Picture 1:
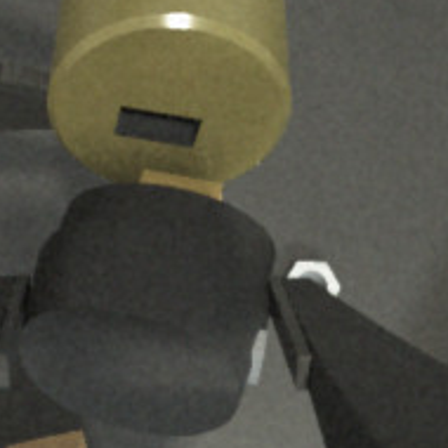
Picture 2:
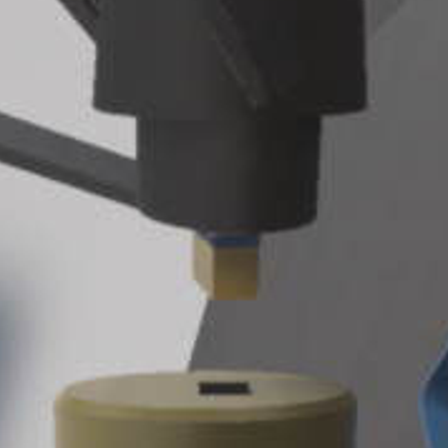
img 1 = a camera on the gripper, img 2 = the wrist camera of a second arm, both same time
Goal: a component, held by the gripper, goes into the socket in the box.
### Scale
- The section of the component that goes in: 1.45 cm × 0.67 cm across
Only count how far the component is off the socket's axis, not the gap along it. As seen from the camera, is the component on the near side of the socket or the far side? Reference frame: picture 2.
far
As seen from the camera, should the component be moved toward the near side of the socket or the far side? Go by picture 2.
near
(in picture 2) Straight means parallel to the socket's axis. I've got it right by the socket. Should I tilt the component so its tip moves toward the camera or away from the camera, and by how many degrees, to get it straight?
Tip toward the camera, 11.4°
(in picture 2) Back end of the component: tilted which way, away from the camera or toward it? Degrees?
Toward the camera, 11.4°
